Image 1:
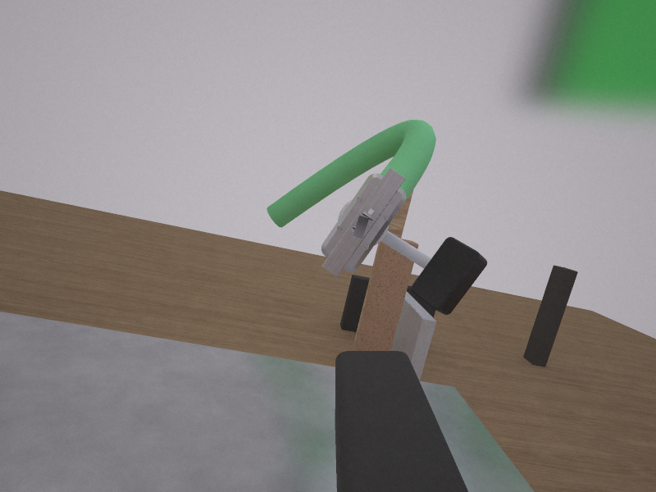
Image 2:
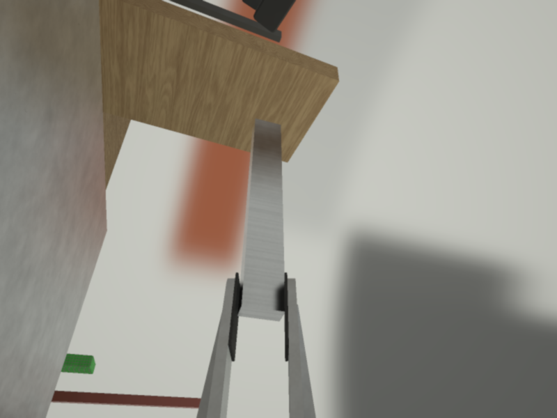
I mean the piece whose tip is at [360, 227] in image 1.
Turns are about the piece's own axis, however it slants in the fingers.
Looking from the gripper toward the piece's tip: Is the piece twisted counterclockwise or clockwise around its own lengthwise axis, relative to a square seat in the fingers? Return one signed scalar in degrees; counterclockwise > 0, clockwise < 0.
-16.2
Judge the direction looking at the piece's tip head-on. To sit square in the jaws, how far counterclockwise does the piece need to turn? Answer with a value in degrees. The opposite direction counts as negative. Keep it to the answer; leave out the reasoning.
-16.2
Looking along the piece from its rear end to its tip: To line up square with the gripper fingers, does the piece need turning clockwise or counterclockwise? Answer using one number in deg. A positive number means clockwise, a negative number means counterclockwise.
-16.2
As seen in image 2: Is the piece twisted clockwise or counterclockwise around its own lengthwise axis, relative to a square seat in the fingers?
clockwise
